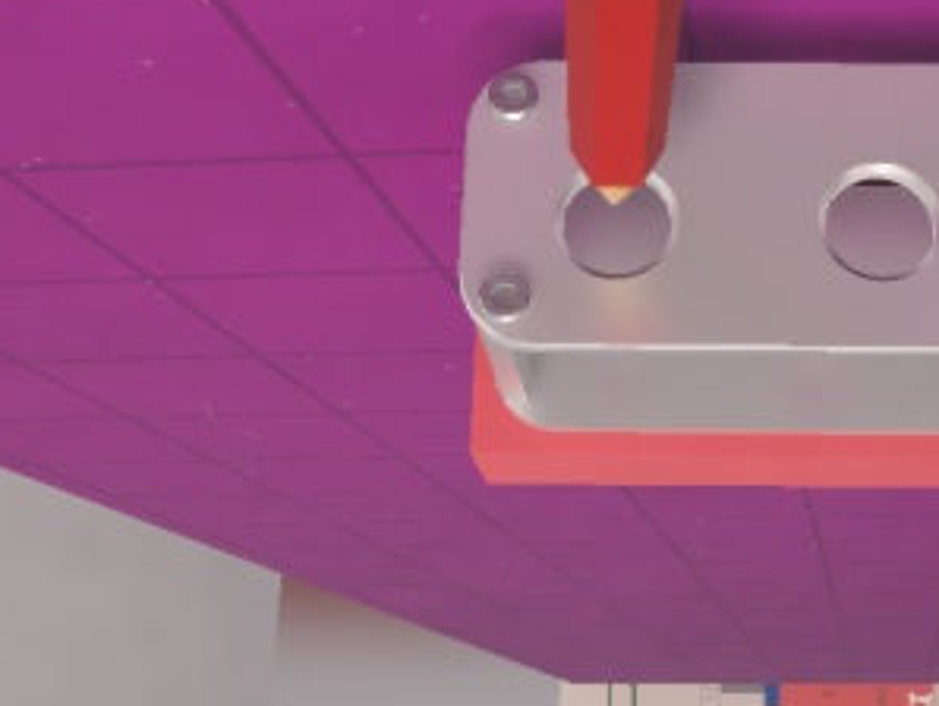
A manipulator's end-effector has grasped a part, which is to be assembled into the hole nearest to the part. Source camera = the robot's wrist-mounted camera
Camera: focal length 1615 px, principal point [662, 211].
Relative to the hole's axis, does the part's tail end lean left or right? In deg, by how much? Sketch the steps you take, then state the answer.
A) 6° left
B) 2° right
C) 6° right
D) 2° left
Leading end at [614, 201]
30 mm back along its center line: [619, 87]
If it were straight, that would be at [606, 87]
The difference has a component of 13.4 px right
At about 10.83 px/mm, that's 13.4 / 10.83 = 1.2 mm
Its tail end leans asin(1.2 / 30) = 2° that way, so its leading end points left
Final answer: B
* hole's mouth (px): [616, 219]
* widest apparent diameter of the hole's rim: 111 px
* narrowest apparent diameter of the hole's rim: 104 px
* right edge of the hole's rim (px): [671, 215]
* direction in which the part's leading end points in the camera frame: [-0.04, 0.34, 0.94]
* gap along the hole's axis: 7.9 mm
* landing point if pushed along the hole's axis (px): [616, 225]
